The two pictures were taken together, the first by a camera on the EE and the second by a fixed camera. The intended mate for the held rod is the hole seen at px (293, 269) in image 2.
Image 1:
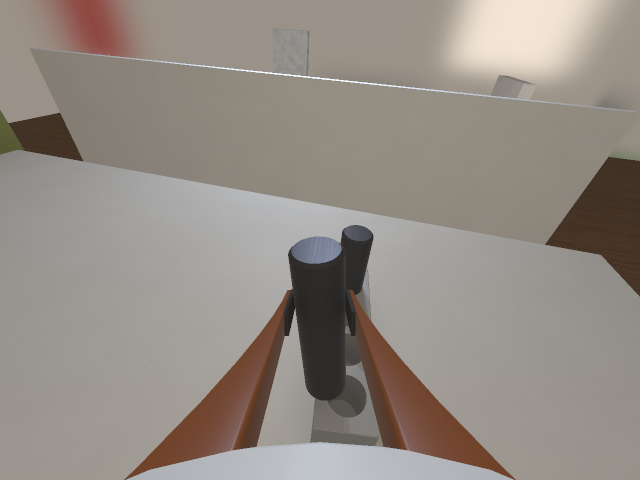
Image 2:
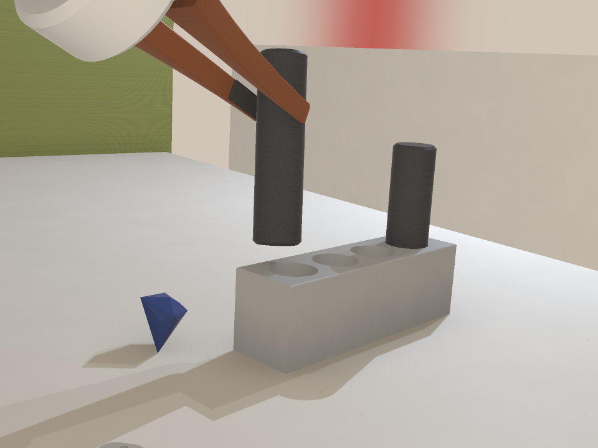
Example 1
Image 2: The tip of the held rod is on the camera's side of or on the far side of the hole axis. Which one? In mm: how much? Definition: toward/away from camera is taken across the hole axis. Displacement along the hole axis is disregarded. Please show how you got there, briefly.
Image 2: leading end at (276,244), hole at (293,269)
Image 1: leading end at (325,381), hole at (346,394)
Let g be the gap along the axis, d the offset away from image 2's camera, and s the offset to the right in image 2
s ≈ -10.5 mm
In image 2 it looks 15.0 mm out along the axis: 0.96 g + 0.28 d = 15.0
In image 1 it looks -17.0 mm across the axis (right is positive): -0.86 d + 0.51 s = -17.0
Solving: g = 11.7 mm, d = 13.5 mm
So: far side, 13.5 mm
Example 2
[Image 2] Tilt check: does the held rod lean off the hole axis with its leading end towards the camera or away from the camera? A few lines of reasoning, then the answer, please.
If it were straight, the held rod would be seen about 76° from end-on
It's seen about 85° from end-on
Its back end leans 85 - 76 = 9° away from the camera, so its leading end points towards the camera
So: towards
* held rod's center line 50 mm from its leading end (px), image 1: (322,335)
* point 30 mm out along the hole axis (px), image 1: (351,375)
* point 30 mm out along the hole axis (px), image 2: (295,220)
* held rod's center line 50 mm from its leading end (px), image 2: (279,162)
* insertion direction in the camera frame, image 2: [-0.05, 0.98, 0.21]
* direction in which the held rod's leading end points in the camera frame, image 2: [-0.03, 1.00, 0.06]
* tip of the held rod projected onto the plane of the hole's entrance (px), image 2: (276,262)
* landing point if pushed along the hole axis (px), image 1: (324,388)
